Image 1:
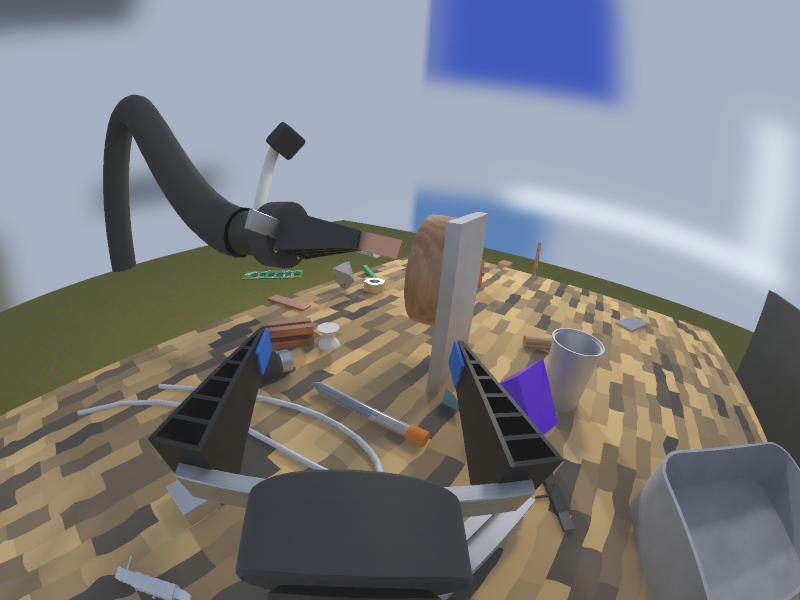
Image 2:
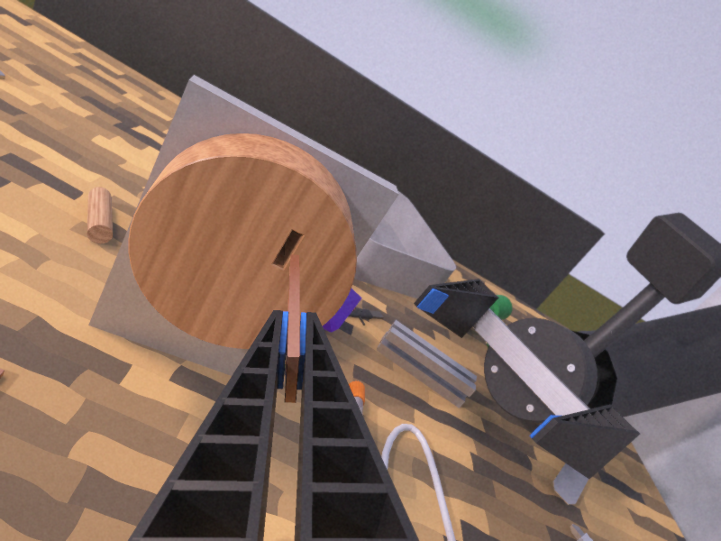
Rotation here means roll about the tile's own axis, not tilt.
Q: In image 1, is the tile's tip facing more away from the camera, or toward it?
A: Toward
